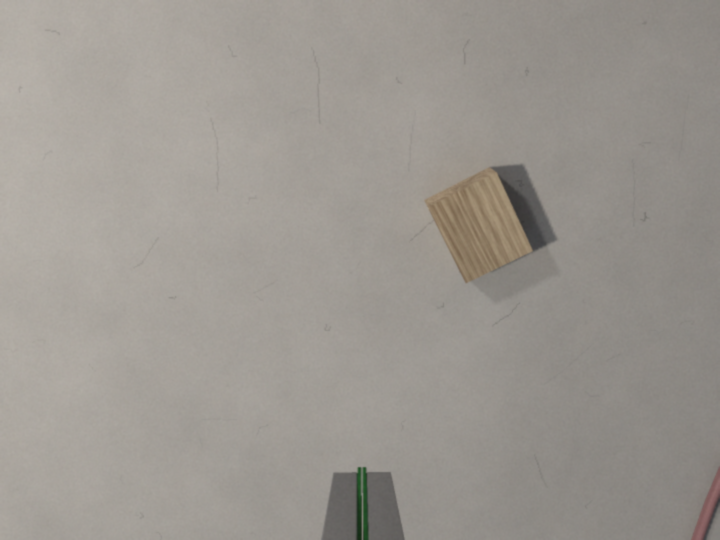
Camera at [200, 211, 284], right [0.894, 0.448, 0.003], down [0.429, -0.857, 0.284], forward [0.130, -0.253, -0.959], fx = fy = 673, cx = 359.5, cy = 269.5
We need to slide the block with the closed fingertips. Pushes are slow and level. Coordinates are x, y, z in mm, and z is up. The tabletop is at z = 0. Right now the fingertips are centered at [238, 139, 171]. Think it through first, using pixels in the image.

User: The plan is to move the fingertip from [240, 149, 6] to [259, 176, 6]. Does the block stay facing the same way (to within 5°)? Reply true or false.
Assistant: Center of mass: [477, 225]
Path: [375, 248] to [446, 213]
Looking along the push, its line passes 10 mm left of the center of mass.
Pushing on the left turns it clockwise.
Answer: false
